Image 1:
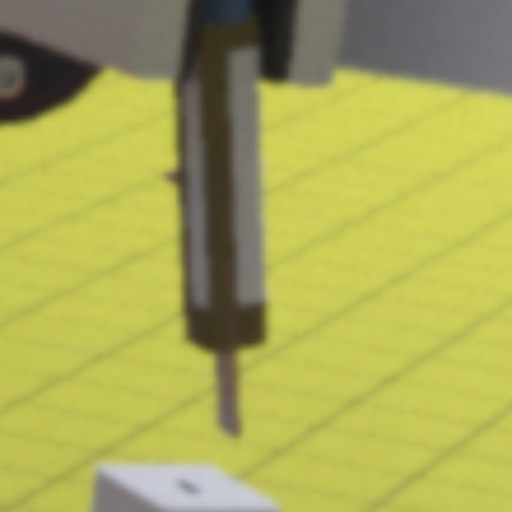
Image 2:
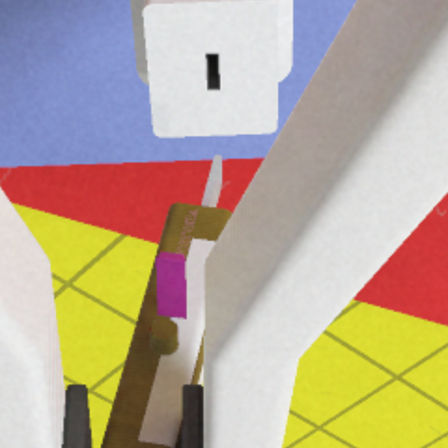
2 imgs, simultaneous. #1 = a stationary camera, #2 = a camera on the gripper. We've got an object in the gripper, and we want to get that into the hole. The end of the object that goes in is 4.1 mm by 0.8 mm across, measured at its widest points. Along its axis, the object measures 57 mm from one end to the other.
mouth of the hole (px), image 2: (213, 71)
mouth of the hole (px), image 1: (187, 487)
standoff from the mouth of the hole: 7.3 mm
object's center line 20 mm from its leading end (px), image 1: (221, 236)
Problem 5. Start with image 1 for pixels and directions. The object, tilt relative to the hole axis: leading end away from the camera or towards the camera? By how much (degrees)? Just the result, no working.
5° away
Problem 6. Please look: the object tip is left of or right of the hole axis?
right
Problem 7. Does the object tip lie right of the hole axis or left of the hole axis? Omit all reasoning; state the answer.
right
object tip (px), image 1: (229, 433)
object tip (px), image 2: (218, 169)
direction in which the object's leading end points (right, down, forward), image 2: [0.19, -0.81, 0.55]
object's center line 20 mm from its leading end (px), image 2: (181, 310)
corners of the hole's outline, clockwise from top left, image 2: (206, 54), (217, 53), (219, 89), (208, 89)
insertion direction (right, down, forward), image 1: [-0.09, 0.93, 0.36]
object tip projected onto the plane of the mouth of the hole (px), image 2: (217, 122)
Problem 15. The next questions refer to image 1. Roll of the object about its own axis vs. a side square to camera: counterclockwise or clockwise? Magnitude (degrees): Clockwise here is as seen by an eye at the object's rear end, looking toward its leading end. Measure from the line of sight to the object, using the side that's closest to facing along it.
Unclear from this view: probably between 8° counterclockwise and 61° counterclockwise. A closer look or another angle would help.
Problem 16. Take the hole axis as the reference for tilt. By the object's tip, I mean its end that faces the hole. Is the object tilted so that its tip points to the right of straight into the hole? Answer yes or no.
yes
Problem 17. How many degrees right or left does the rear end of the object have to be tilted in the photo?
10° right.
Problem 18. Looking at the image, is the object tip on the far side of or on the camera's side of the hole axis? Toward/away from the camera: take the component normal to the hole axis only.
camera's side
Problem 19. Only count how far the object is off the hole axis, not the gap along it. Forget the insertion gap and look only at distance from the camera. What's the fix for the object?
Move it away from the camera.
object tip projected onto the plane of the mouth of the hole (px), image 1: (219, 504)
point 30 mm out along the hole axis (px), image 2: (216, 285)
